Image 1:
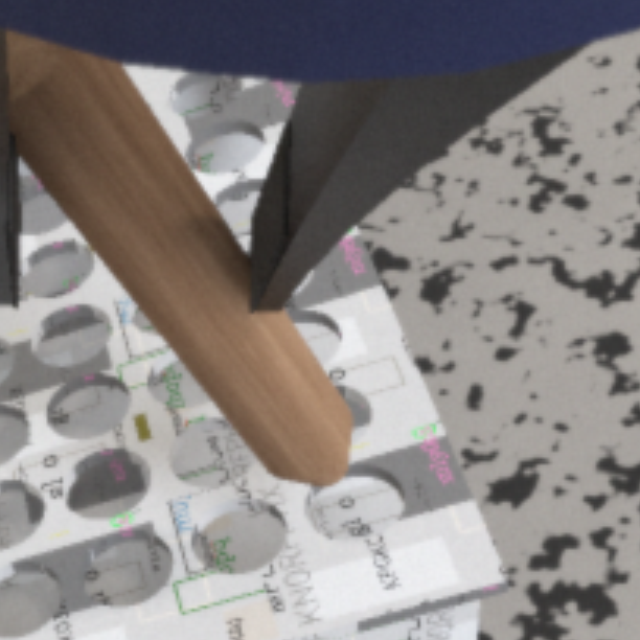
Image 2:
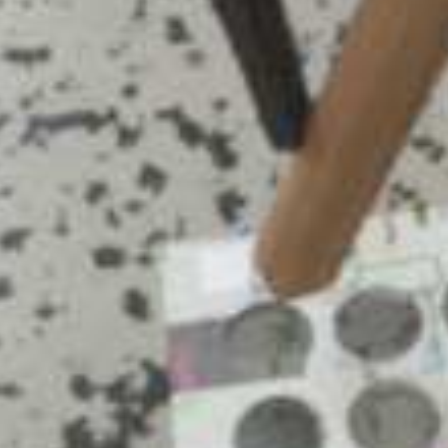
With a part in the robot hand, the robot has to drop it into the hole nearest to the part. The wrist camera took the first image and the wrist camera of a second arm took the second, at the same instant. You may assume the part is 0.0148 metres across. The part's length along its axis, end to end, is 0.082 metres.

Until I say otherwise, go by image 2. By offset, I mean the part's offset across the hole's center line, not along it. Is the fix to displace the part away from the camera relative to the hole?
No

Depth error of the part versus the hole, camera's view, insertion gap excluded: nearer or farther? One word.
farther

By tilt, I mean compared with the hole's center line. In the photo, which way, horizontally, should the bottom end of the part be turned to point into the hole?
Right

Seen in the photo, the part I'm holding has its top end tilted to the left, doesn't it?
No

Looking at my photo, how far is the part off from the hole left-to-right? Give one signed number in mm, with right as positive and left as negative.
+4.1 mm
